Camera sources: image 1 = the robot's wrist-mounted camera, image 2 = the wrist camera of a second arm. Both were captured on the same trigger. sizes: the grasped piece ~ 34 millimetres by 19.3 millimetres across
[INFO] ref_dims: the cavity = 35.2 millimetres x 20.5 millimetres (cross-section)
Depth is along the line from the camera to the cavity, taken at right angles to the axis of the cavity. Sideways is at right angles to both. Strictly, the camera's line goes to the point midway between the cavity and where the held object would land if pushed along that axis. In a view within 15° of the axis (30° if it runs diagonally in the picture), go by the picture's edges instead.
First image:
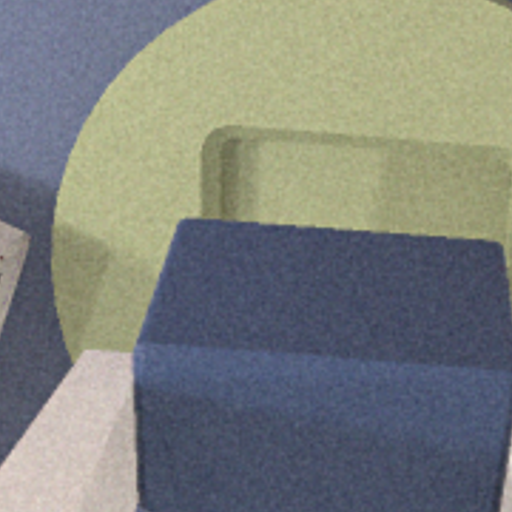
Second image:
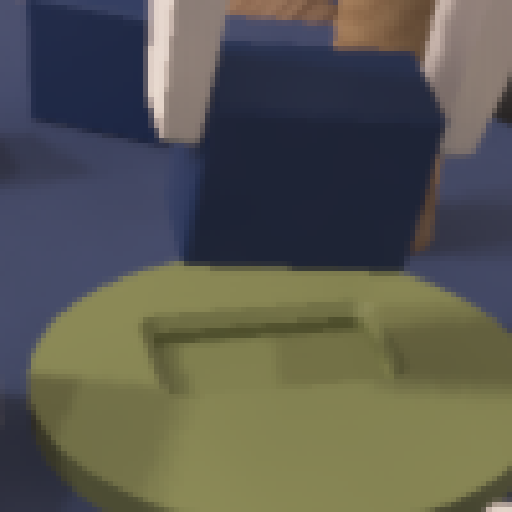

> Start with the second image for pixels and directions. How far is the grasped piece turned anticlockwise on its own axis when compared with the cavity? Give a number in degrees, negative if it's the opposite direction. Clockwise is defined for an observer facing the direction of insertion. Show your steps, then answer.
Across its leading end, its midline runs from (177, 231) to (384, 239)
Matched to the cavity, that would run from (177, 233) to (383, 237)
So it's rolled about 2° clockwise
Final answer: -2
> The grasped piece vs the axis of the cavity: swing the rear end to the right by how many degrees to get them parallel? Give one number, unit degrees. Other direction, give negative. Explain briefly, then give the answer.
Leading end at (282, 235)
20 mm back along its center line: (308, 118)
If it were straight, that would be at (289, 109)
The difference has a component of 19.3 px to the right
At about 7.06 px/mm, that's 19.3 / 7.06 = 2.7 mm
Its rear end leans asin(2.7 / 20) = 8° that way, so its leading end points to the left
Final answer: -8
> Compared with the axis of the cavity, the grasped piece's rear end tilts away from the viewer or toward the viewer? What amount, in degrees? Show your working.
If it were straight, the grasped piece would be seen about 63° from end-on
It's seen about 57° from end-on
Its rear end leans 63 - 57 = 6° toward the viewer, so its leading end points away from the viewer
Final answer: 6 degrees toward
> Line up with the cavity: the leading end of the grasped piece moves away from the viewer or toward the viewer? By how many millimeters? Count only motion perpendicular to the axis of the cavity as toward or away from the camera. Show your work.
The second image: leading end at (282, 235), cavity at (271, 345)
The first image: leading end at (335, 305), cavity at (358, 235)
Let g be the gap along the axis, d the offset away from the second image's camera, and s the offset to the right in the second image
s ≈ 0.6 mm
In the second image it looks 16.5 mm out along the axis: 0.86 g + 0.51 d = 16.5
In the first image it looks 7.8 mm out along the axis: 0.34 g - 0.94 d - 0.06 s = 7.8
Solving: g = 19.9 mm, d = -1.1 mm
Final answer: 1.1 mm away
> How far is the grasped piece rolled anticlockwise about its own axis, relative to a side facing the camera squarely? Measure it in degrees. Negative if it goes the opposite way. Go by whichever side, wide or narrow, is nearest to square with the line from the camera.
18
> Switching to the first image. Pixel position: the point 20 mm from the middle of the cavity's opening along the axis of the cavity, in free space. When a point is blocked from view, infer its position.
(333, 294)
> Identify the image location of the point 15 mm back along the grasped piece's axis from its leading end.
(327, 382)
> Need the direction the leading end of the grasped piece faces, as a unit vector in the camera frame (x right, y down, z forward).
[0.06, -0.56, 0.83]
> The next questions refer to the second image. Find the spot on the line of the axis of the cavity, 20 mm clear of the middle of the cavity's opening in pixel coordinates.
(278, 231)
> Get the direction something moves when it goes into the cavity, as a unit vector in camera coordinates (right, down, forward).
[-0.01, 0.80, 0.60]
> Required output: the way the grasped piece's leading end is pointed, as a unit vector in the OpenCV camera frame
[-0.14, 0.72, 0.68]
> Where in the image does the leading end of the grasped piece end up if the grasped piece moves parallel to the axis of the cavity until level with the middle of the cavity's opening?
(275, 349)
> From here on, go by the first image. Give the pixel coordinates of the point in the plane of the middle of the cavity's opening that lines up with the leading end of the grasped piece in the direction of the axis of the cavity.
(360, 245)
